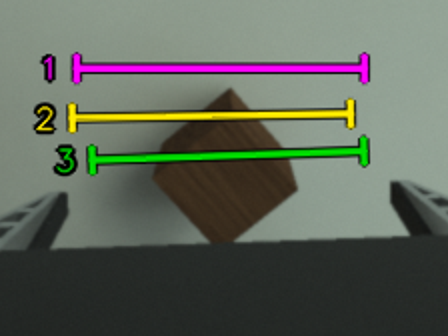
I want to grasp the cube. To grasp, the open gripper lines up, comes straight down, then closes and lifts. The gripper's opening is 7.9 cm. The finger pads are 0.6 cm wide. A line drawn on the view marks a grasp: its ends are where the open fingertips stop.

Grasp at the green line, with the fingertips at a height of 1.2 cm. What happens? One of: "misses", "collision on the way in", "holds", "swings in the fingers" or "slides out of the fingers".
holds
